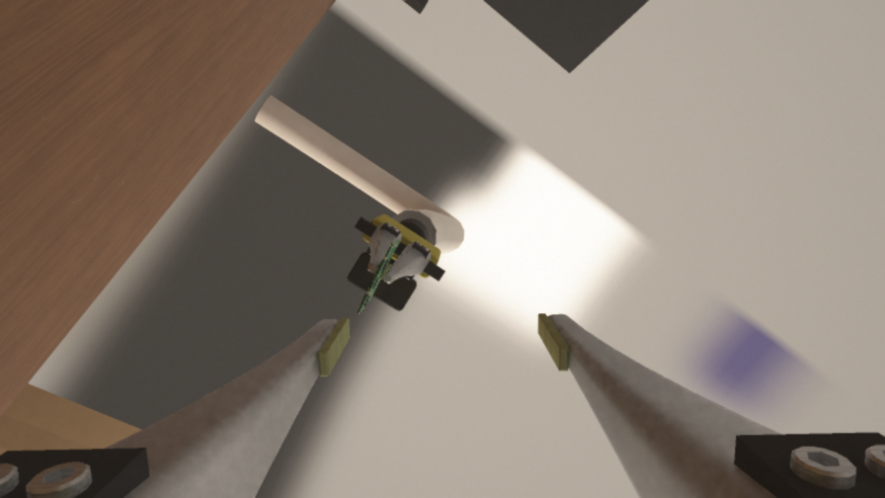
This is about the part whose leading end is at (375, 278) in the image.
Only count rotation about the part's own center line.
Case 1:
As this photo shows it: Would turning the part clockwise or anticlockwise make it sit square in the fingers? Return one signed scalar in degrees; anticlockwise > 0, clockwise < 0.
-6
